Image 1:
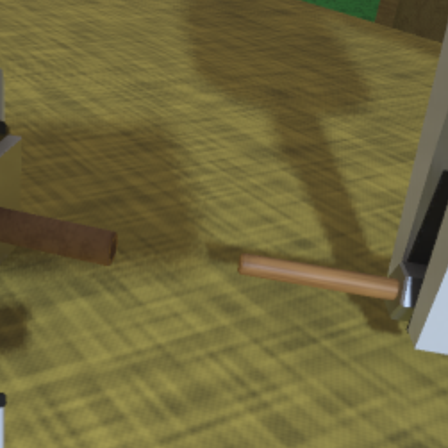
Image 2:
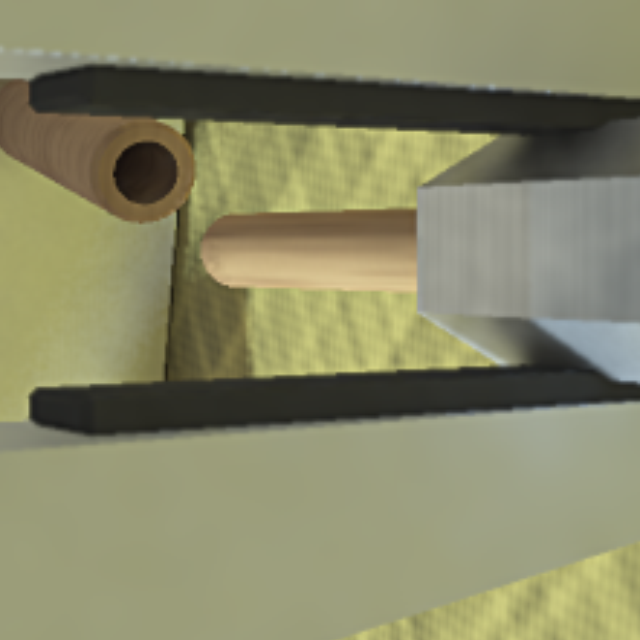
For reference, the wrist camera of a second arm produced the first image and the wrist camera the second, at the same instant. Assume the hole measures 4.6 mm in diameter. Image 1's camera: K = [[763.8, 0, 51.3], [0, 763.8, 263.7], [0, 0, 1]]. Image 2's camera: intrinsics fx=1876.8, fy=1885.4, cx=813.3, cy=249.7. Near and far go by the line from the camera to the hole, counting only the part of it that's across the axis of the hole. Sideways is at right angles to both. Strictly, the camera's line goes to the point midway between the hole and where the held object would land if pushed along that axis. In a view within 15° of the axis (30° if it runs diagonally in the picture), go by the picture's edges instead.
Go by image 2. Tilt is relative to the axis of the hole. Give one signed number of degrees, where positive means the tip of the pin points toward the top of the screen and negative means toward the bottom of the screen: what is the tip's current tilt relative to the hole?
-12
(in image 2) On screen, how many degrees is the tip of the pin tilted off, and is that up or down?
12°, down
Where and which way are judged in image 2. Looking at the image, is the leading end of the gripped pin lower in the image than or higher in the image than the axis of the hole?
Lower
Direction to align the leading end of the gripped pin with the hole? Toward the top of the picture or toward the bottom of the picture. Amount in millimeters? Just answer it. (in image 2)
1.9 mm up
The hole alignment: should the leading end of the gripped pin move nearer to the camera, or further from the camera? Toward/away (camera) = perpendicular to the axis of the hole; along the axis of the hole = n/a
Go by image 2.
Further
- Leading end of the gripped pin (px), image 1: (239, 263)
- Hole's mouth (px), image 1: (113, 249)
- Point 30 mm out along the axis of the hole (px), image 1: (257, 281)
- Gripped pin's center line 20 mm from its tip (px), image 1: (342, 280)
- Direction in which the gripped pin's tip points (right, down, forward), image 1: [-0.98, -0.17, 0.09]
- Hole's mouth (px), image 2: (146, 172)
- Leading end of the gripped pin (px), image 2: (233, 250)
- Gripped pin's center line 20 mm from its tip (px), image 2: (400, 250)
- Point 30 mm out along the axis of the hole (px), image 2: (314, 256)
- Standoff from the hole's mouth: 26.0 mm
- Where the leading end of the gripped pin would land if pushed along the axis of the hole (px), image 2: (97, 177)
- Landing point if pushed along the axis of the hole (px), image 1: (114, 236)
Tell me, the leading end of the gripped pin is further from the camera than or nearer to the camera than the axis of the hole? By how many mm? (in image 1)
2.1 mm nearer
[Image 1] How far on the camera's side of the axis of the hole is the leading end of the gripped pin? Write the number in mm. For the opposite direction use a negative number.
2.1
